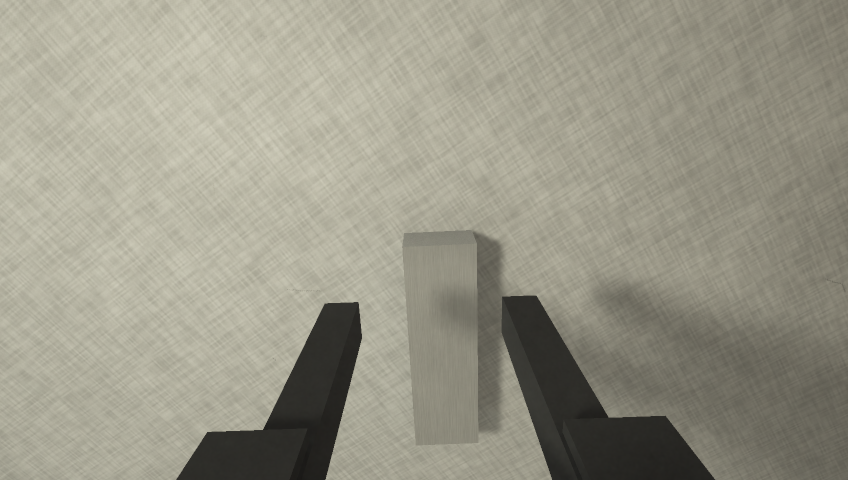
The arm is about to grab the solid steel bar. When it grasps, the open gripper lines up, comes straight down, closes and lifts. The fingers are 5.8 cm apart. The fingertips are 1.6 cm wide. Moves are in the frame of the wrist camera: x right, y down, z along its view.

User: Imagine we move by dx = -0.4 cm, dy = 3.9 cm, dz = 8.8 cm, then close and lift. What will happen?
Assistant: A finger hits the solid steel bar on the way in.
